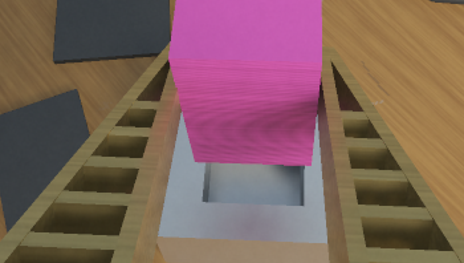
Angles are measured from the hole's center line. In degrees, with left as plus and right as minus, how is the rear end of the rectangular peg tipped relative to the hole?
+2°
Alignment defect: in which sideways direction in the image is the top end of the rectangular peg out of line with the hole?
Left
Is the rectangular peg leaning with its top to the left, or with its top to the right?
Top to the left
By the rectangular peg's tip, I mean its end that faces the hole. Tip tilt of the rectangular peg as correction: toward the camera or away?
As correction, the tip should be tilted 2° away from the camera.
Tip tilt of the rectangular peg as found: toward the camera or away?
As found, the tip is tilted 2° toward the camera.
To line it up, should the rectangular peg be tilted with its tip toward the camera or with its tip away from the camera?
Tilt it 2° with its tip away from the camera.
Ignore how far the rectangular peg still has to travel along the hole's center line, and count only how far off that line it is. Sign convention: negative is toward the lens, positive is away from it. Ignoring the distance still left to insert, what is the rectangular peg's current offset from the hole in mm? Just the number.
-3.4
